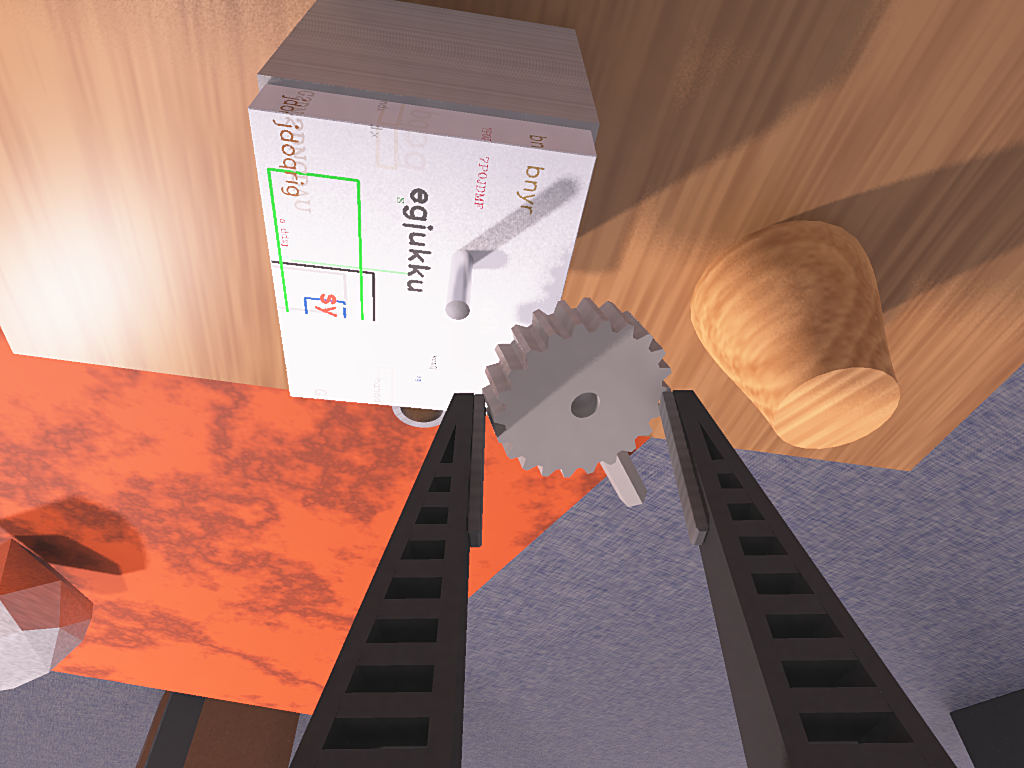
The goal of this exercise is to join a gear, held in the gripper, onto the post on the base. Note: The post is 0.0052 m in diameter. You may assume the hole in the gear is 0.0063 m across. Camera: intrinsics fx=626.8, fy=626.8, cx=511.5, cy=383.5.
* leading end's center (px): [568, 378]
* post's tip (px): [457, 310]
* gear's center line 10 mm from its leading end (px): [584, 404]
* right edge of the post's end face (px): [469, 310]
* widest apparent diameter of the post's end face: 25 px
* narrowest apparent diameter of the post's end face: 19 px
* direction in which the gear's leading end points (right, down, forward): [-0.27, -0.54, 0.80]
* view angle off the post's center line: 38 deg
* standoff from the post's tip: 6 mm
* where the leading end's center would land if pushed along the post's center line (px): [566, 359]
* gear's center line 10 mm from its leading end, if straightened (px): [571, 412]
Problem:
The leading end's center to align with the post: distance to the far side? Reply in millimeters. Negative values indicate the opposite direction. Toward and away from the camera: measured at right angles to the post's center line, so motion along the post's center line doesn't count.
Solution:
-14
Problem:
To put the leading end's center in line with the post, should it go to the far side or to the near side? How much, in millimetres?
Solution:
14 mm to the near side
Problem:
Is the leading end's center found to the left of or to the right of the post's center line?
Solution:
right
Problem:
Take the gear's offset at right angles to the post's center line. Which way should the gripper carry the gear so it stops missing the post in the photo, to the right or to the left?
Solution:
It should carry it to the left.
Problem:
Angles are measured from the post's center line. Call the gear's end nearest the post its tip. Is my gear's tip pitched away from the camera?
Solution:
Yes.
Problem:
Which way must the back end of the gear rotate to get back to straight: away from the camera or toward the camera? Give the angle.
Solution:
Away from the camera, 11°
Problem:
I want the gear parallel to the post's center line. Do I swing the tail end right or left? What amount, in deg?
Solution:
15 deg left
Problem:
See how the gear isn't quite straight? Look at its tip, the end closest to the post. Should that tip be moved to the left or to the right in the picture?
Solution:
Right
